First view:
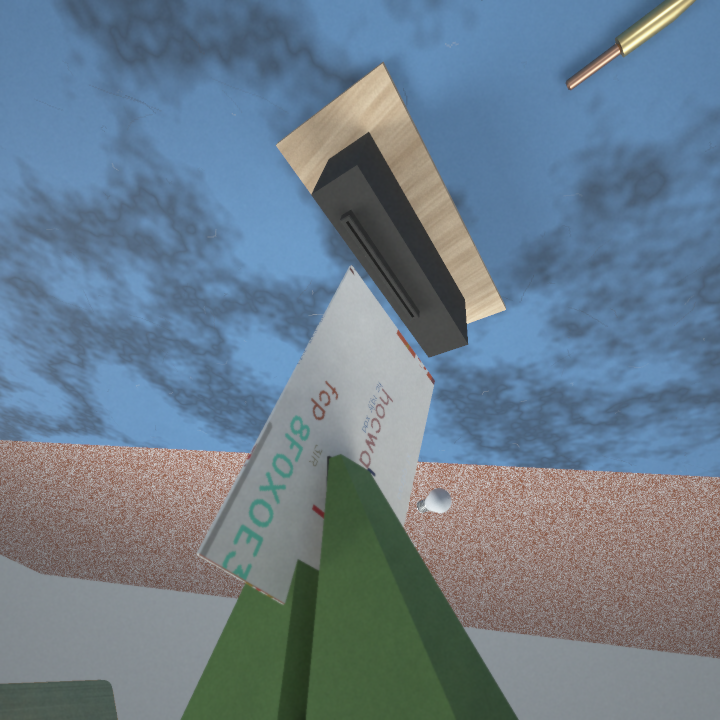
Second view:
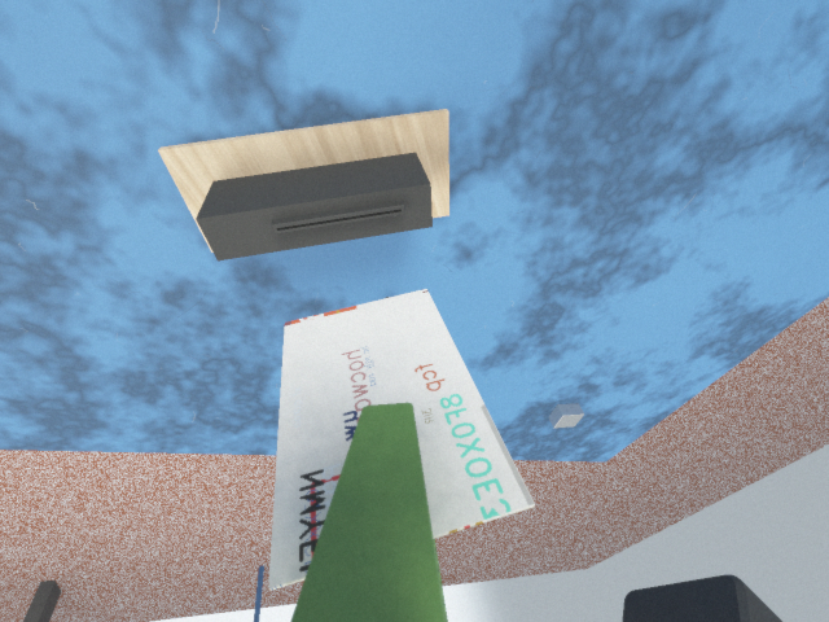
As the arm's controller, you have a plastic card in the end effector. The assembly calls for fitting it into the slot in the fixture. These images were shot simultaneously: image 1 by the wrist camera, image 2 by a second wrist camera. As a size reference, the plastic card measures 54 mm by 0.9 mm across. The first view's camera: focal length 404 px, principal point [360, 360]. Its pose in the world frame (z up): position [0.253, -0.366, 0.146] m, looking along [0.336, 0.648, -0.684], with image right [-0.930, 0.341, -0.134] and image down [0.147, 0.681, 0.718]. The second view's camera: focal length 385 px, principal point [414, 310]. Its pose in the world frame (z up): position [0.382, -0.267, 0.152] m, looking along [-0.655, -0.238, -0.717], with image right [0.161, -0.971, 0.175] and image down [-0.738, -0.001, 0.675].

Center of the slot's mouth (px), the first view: [383, 273]
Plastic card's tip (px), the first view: [396, 328]
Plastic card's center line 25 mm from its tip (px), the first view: [377, 383]
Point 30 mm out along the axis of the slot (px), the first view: [375, 319]
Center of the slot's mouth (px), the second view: [339, 219]
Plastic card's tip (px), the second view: [357, 305]
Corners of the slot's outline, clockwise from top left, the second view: [278, 227], [398, 209], [399, 212], [279, 230]
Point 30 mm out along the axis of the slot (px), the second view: [342, 259]
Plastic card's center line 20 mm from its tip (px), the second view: [364, 338]
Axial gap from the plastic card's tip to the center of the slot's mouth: 4.40 cm
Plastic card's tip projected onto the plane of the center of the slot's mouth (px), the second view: [350, 241]
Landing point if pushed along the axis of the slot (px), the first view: [404, 257]
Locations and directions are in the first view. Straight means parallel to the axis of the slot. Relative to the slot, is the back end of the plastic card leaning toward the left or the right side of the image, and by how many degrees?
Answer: Toward the left side, 8 degrees
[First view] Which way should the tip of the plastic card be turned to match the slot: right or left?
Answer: Left
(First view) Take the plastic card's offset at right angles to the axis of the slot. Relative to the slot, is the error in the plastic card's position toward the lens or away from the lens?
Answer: Toward the lens
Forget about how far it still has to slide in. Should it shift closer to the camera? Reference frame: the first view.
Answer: No
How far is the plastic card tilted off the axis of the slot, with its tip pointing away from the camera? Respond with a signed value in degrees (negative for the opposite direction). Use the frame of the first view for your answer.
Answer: -1
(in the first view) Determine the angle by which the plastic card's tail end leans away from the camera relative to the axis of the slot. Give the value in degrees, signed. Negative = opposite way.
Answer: 1
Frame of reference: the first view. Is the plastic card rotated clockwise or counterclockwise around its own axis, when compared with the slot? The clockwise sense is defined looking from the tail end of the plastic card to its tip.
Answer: Counterclockwise
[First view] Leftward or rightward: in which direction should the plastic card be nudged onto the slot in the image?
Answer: Leftward
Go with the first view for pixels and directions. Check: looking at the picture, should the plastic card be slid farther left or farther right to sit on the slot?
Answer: Farther left
